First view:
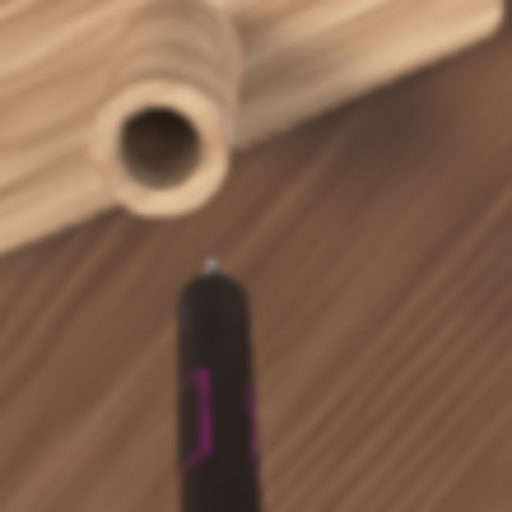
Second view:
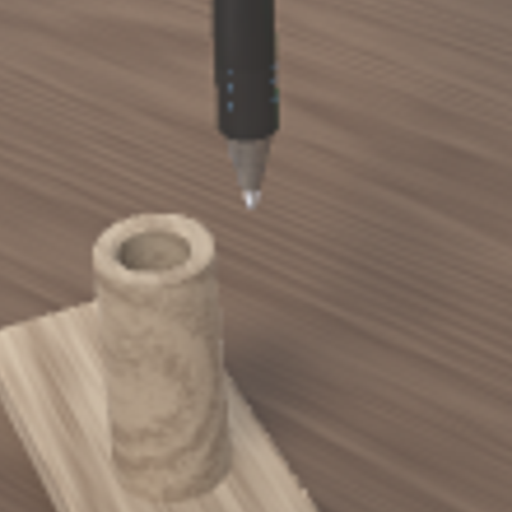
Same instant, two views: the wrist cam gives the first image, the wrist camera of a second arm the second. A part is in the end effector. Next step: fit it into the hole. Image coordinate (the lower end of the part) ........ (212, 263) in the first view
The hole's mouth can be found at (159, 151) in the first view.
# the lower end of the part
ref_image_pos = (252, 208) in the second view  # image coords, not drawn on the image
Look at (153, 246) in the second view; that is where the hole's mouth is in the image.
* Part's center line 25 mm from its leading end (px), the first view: (215, 367)
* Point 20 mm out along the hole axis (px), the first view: (144, 223)
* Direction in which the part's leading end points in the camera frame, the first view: [-0.02, -0.61, 0.80]
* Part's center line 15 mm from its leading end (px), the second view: (247, 96)
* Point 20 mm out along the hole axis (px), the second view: (140, 100)
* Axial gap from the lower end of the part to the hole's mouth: 1 mm
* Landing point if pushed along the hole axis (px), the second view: (252, 218)
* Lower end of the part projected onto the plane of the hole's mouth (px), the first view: (212, 258)
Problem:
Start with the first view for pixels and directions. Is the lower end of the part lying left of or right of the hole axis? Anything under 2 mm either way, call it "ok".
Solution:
Right
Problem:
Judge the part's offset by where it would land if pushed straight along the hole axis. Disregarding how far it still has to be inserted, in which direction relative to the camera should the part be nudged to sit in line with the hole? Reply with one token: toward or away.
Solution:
toward
